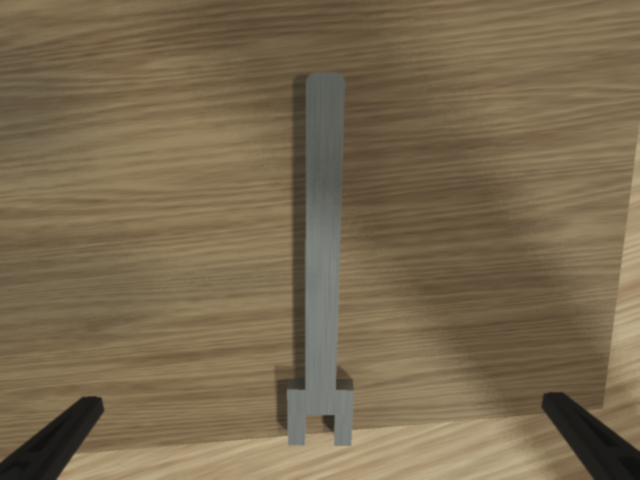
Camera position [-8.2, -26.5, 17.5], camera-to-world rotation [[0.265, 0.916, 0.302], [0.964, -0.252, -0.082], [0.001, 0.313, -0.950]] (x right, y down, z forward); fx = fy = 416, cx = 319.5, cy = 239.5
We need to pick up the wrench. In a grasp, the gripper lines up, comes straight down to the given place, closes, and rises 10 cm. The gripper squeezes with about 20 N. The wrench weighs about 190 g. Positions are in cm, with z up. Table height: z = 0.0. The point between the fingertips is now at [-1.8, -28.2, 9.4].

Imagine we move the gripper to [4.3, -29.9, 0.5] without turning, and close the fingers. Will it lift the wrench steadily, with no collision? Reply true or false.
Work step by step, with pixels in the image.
Open fingertips: [215, 384] and [427, 382]
Their height above the table: 0.5 cm
Way in: clear.
The fingers overlap it by 0.4 cm from their tips.
Width at the pads: 3.1 cm
Once gripped, the pads press on it head-on.
Weight: about 190 g
Center of mass: [321, 299], 4.6 cm horizontally from the middle of where it's gripped
The pads can hold that.
Answer: true

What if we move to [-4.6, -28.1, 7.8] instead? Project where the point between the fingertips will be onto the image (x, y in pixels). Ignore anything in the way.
[297, 269]

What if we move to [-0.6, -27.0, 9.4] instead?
[386, 427]

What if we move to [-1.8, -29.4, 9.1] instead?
[278, 403]

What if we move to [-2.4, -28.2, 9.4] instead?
[315, 381]

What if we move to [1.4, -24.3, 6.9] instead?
[473, 401]
